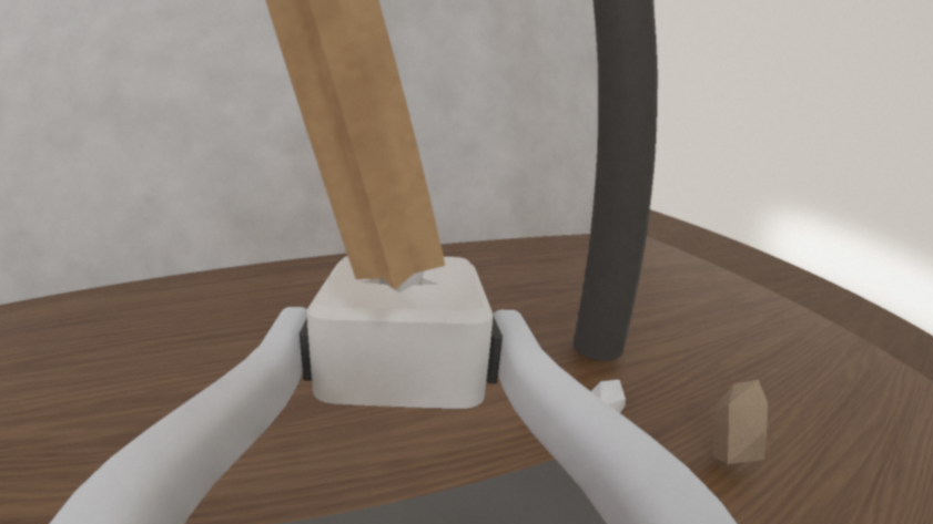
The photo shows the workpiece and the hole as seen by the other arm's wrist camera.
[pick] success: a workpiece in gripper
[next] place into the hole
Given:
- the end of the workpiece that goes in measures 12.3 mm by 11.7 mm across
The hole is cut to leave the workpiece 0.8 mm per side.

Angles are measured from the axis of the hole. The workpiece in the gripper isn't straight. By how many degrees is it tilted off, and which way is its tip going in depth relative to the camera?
11.4°, tip away from the camera
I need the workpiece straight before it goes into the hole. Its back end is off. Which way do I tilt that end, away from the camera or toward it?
Away from the camera.
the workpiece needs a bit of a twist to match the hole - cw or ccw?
ccw
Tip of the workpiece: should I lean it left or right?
Left.
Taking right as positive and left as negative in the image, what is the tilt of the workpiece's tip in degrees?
14.3°
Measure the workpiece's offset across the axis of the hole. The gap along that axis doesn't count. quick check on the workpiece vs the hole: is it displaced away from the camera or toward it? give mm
toward the camera, 26.4 mm
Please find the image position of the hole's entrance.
[400, 279]
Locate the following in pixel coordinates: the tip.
[401, 265]
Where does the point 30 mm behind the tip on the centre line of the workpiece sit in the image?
[338, 43]
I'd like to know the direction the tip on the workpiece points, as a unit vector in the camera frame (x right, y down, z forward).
[0.25, 0.81, 0.53]
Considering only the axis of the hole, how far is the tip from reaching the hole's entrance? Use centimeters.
1.00 cm
